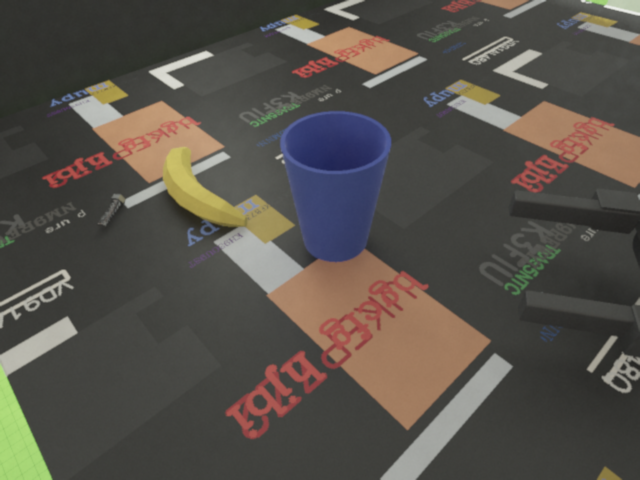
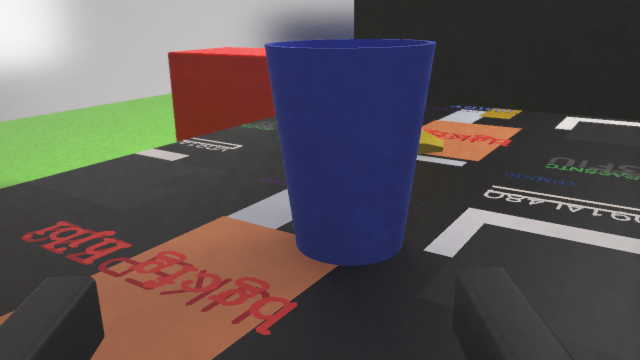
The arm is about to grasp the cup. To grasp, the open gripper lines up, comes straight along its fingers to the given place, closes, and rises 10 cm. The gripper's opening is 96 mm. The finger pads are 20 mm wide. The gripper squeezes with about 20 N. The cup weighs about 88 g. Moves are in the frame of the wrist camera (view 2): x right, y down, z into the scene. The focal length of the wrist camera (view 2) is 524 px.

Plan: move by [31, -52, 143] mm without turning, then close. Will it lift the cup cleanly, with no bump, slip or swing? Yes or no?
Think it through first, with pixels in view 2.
Open fingertips: [267, 147] and [442, 144]
Their height above the table: 56 mm
Way in: clear.
The fingers overlap it by 39 mm from their tips.
Width at the pads: 74 mm
Once gripped, the pads press on it about 5° from head-on.
Weight: about 88 g
Center of mass: [349, 152]
The pads can hold that.
Answer: Yes

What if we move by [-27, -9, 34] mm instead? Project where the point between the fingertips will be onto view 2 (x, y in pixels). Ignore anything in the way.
[205, 253]

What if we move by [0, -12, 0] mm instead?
[279, 259]

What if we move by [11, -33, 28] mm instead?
[319, 181]

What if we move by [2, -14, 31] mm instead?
[292, 238]

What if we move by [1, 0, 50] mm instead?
[290, 271]

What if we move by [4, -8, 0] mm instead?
[293, 275]
